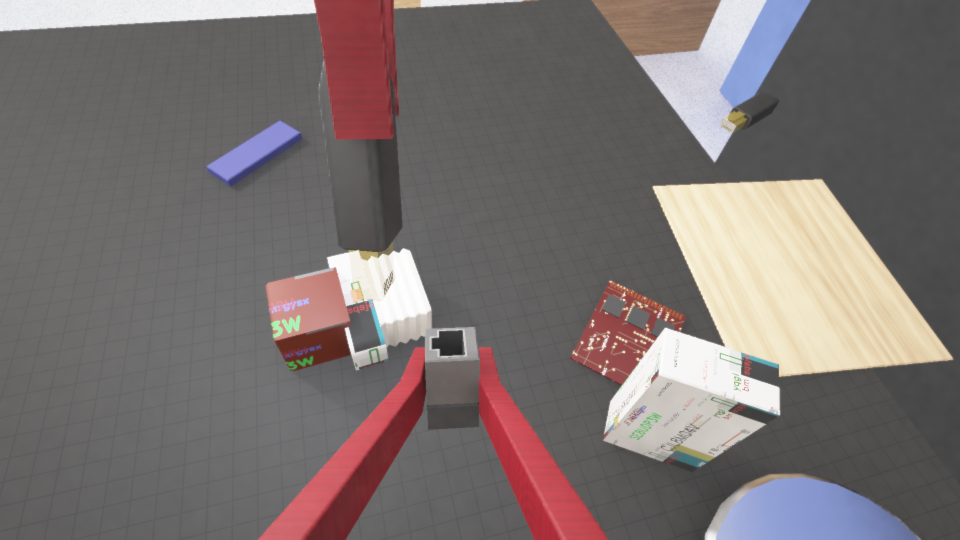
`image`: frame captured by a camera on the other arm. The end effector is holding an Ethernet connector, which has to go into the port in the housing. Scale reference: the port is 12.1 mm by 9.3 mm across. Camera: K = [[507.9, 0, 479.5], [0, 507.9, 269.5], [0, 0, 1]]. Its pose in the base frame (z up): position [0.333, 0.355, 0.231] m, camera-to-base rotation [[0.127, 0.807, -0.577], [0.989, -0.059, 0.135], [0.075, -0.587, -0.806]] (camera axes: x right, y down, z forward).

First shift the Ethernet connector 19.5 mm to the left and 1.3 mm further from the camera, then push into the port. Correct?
Not yet. That move goes the wrong way. Roll the Ethernet connector 13 degrees anticlockwise, as seen from its tail end. Move the Ethernet connector 19.5 mm to the right and 1.3 mm further from the camera. Then guide it straight in.

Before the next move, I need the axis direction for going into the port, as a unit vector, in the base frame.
[0.43, 0.00, -0.90]

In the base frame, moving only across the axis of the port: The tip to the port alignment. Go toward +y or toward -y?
+y

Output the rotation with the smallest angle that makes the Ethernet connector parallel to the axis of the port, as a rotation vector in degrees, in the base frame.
[0, 0, 0]

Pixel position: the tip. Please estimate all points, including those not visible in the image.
(377, 289)

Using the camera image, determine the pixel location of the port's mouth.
(451, 342)

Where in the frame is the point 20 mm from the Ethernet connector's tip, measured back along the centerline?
(370, 218)

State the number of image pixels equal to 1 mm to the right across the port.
3.5

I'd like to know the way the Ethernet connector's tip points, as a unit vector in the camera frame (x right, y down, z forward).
[-0.01, 0.88, 0.48]

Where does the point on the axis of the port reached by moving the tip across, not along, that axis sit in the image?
(450, 282)

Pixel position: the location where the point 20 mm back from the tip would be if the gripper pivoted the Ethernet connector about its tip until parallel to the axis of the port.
(370, 218)

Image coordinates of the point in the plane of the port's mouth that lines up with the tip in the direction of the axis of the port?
(383, 350)

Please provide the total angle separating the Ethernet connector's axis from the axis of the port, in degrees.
0
